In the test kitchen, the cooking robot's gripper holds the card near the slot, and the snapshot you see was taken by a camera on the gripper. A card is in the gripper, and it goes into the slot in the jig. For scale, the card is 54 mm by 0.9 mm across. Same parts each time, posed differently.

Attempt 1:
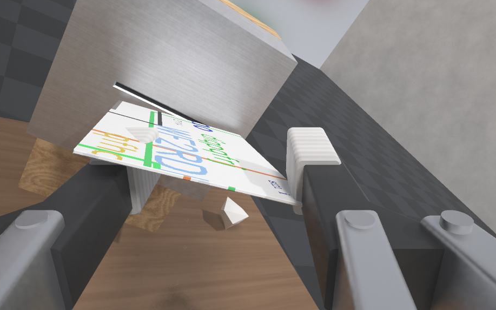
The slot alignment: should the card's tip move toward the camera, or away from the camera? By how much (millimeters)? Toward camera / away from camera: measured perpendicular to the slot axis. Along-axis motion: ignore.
toward, 1.2 mm
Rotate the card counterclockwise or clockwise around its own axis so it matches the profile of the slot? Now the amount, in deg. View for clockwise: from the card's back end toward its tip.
clockwise, 11°
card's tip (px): [182, 119]

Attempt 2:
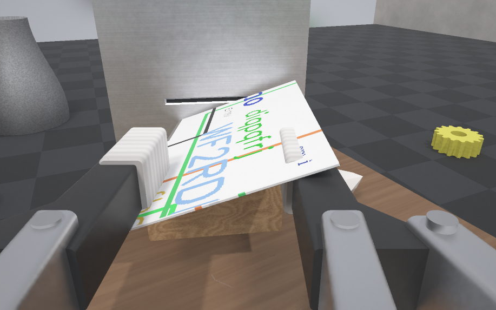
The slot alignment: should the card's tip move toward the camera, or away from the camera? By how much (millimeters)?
toward, 0.7 mm
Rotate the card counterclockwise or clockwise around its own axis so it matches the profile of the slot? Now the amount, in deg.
clockwise, 19°
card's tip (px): [236, 101]

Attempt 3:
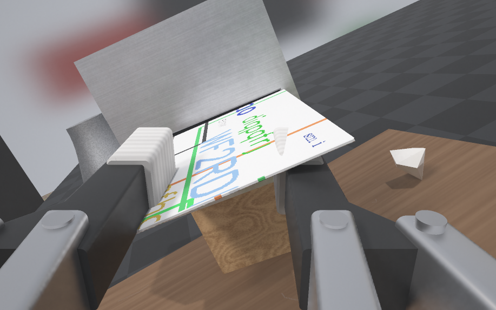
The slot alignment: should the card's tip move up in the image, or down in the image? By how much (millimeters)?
down, 1.0 mm
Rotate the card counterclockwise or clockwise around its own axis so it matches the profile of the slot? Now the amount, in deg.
0°
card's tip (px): [228, 114]

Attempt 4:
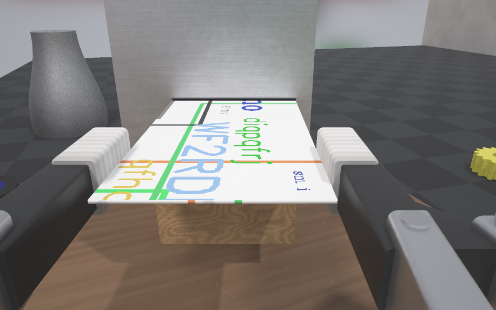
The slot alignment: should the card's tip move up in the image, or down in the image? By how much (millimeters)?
0.0 mm
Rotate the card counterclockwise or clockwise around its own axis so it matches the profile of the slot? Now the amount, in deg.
0°
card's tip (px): [233, 101]

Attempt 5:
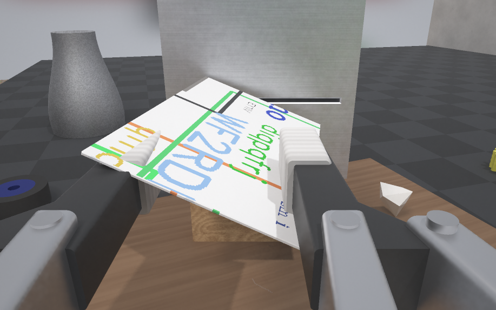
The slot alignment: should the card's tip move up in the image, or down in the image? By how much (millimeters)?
down, 1.5 mm
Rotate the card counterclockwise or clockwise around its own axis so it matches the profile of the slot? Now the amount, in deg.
counterclockwise, 20°
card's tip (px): [262, 101]

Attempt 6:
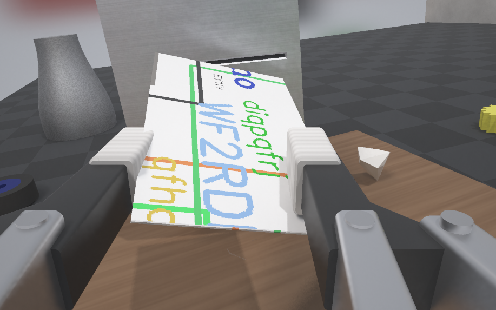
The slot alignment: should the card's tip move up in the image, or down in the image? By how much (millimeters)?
0.0 mm
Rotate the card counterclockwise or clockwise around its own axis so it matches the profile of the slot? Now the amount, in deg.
counterclockwise, 21°
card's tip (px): [221, 66]

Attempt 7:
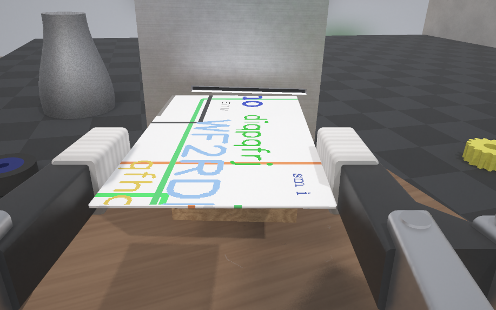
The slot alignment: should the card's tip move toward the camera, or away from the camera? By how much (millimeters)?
away, 1.4 mm
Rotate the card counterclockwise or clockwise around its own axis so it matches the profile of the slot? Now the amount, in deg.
clockwise, 2°
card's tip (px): [234, 96]

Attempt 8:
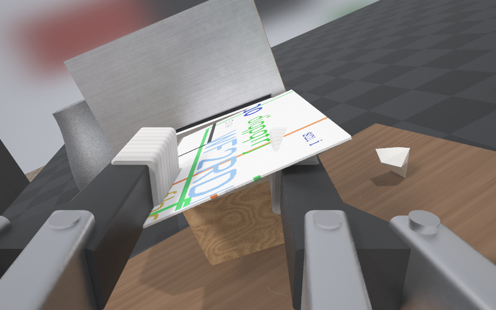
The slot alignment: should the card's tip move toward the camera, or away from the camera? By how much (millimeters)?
away, 5.0 mm
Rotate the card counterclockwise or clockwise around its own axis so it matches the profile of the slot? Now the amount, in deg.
clockwise, 3°
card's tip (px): [235, 115]
